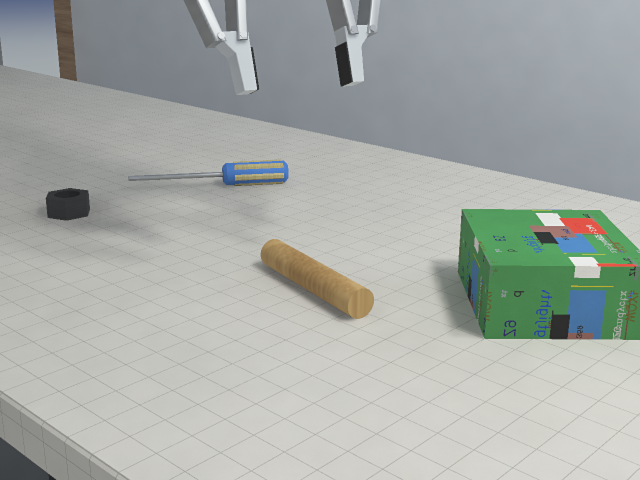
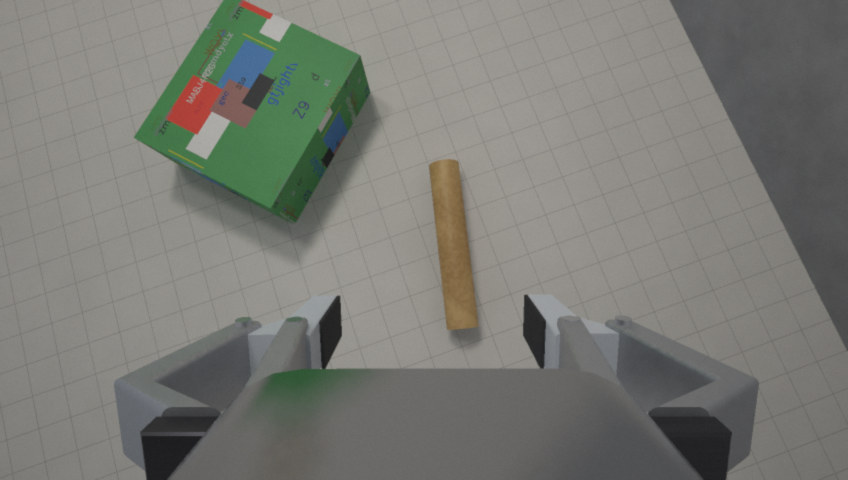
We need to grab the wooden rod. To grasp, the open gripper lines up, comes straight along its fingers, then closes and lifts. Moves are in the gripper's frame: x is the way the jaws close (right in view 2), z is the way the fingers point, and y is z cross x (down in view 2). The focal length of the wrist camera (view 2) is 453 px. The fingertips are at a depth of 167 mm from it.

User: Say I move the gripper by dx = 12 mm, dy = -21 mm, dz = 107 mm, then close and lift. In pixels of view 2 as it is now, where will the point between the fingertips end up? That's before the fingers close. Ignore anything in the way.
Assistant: [451, 220]

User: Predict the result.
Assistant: The fingers miss it, and close on air.
